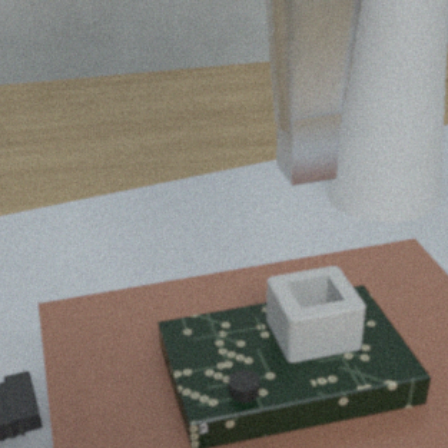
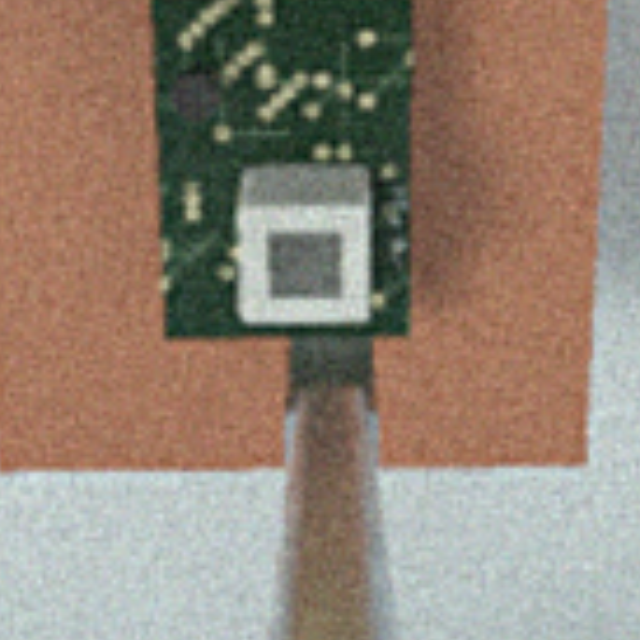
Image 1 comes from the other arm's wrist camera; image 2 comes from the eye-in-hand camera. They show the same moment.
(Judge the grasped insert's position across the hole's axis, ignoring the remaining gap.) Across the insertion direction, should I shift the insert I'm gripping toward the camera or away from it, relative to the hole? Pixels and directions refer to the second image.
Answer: I should shift it away from the camera.

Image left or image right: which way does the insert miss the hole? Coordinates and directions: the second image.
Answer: Image right

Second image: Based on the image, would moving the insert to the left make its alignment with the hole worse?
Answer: No
